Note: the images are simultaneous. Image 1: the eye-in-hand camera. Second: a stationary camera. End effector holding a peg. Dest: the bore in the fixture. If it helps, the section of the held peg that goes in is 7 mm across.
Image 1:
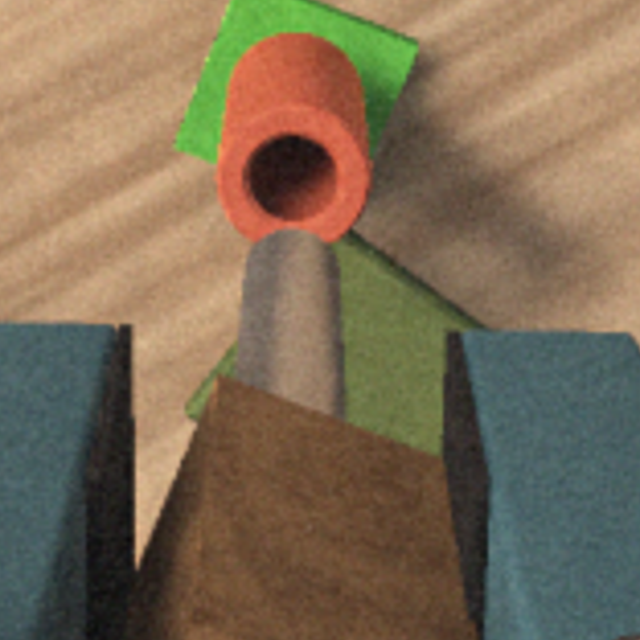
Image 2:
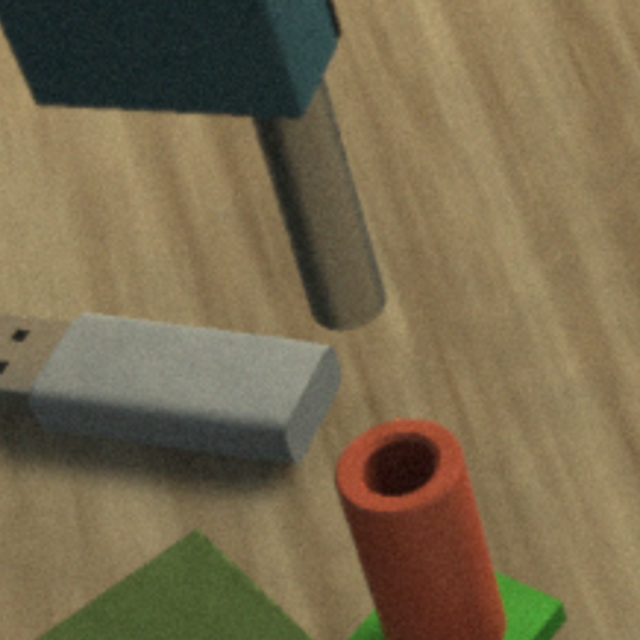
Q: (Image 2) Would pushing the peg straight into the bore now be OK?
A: Yes. It's lined up and straight, so guide it straight in.
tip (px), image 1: [291, 274]
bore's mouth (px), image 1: [293, 180]
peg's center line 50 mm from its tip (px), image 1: [286, 599]
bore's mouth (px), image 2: [397, 464]
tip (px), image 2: [348, 303]
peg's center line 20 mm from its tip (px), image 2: [301, 144]
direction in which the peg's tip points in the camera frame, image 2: [0.07, 0.74, 0.67]
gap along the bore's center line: 23.0 mm
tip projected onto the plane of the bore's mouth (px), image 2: [396, 464]
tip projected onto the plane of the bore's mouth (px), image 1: [293, 183]
